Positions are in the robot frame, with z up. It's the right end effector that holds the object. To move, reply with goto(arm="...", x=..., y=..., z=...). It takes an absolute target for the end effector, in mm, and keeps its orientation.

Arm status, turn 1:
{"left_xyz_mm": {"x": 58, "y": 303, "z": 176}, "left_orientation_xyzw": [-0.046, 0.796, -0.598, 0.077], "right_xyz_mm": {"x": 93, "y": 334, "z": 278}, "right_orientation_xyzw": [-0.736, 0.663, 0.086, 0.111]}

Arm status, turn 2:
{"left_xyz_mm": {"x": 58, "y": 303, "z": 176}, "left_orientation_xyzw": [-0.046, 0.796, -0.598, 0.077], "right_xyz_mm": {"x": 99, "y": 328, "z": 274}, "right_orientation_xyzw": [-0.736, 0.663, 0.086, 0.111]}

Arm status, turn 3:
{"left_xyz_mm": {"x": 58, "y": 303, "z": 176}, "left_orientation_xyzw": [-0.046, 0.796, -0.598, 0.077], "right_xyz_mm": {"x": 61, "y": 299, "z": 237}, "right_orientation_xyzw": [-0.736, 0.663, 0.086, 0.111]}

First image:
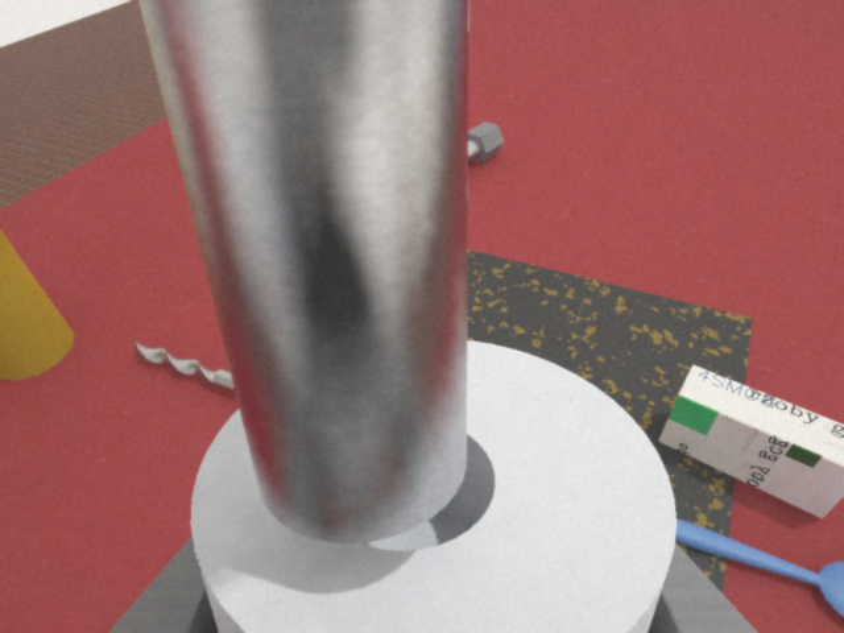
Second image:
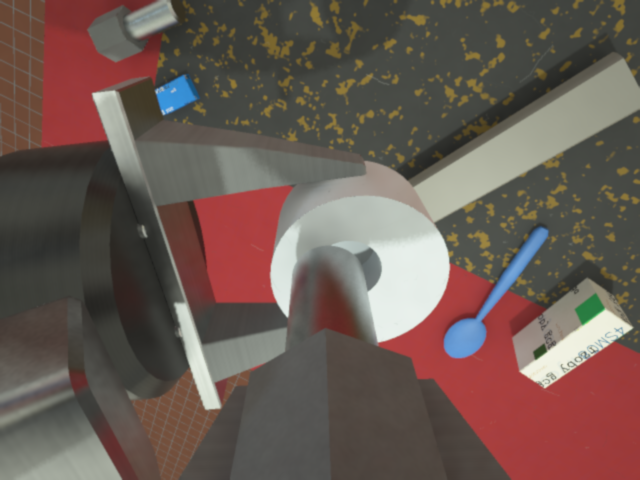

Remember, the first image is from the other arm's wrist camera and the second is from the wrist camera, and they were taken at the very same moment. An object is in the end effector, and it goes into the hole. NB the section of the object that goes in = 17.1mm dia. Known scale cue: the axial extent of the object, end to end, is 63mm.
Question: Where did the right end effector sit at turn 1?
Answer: {"x": 93, "y": 334, "z": 278}
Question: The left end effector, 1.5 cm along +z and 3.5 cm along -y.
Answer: goto(arm="left", x=58, y=268, z=191)
